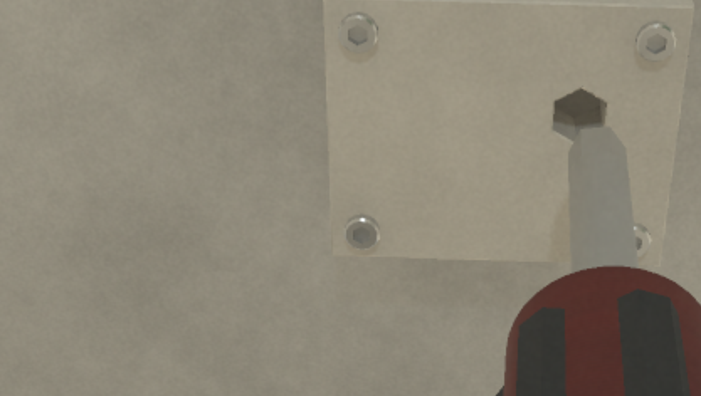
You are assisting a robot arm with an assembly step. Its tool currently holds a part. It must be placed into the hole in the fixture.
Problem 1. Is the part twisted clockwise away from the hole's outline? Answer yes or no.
Yes
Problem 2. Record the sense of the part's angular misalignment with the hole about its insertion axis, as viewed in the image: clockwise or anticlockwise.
clockwise
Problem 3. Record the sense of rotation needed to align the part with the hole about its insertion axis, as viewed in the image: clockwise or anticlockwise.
anticlockwise
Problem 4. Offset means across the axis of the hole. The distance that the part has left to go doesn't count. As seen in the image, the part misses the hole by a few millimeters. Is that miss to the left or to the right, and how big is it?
To the right, 2 mm
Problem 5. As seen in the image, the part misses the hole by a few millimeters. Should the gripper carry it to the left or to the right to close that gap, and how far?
To the left, 2 mm
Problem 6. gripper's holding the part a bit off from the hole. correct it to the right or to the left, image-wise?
to the left
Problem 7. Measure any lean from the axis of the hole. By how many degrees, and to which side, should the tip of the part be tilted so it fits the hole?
2° to the left
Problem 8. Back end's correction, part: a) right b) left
a
